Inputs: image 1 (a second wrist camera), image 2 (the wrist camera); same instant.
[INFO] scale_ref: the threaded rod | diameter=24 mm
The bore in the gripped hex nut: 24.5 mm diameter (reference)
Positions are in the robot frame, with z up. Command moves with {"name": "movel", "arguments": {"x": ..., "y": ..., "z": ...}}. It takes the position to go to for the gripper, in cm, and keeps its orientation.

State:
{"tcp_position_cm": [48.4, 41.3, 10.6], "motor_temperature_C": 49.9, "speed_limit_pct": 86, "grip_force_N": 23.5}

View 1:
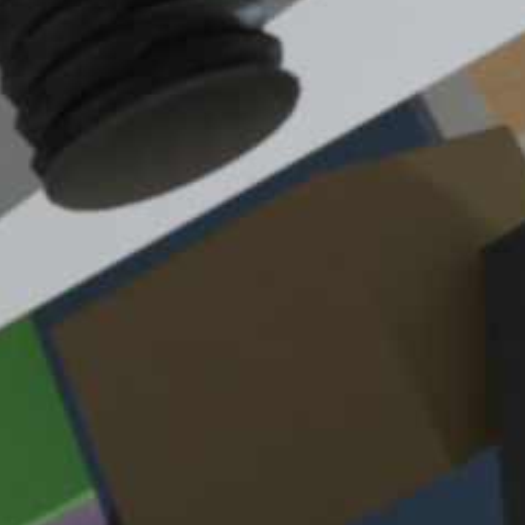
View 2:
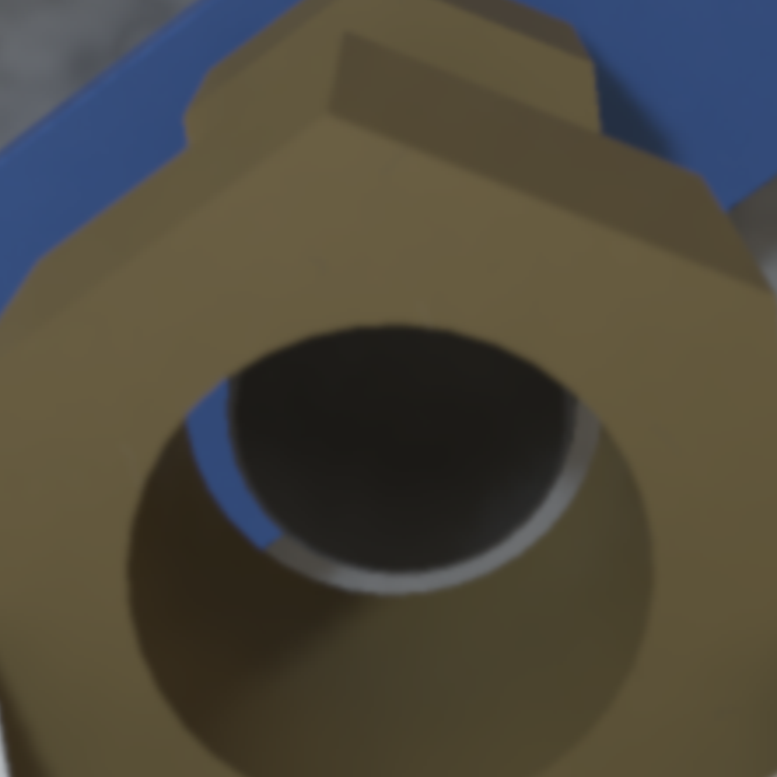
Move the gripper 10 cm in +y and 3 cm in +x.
{"name": "movel", "arguments": {"x": 51.4, "y": 51.3, "z": 10.6}}
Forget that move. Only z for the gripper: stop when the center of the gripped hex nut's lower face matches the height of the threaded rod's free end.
{"name": "movel", "arguments": {"x": 48.4, "y": 41.3, "z": 9.5}}
